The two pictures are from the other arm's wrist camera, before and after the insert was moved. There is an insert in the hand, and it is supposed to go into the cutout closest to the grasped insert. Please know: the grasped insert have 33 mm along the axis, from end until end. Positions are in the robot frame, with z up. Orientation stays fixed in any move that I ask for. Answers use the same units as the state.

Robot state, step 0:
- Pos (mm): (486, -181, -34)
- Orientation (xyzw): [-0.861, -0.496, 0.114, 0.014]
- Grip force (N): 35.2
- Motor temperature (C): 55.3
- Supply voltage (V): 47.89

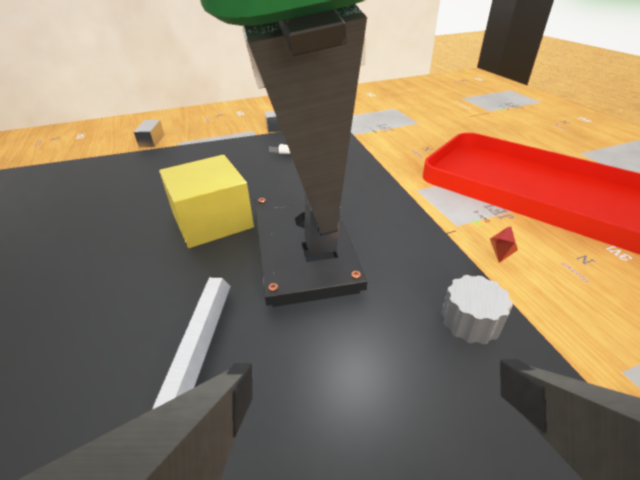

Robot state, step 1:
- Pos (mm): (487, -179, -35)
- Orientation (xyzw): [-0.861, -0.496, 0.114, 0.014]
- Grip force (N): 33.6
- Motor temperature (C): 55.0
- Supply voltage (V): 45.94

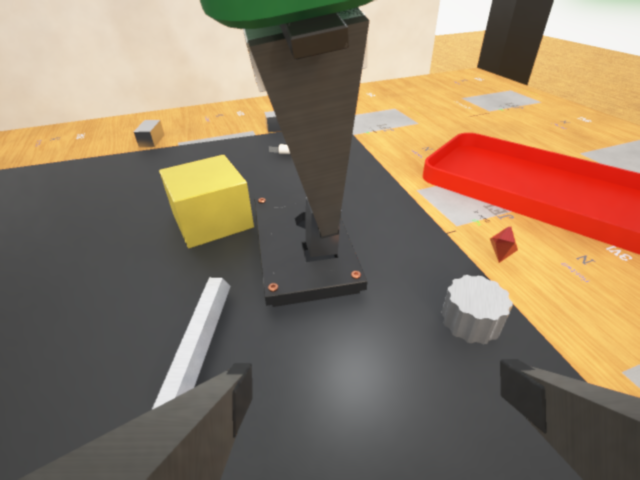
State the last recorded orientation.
[-0.861, -0.496, 0.114, 0.014]
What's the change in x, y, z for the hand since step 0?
(1, 2, -1)
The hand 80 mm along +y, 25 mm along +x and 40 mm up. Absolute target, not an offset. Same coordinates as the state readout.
(512, -99, 5)
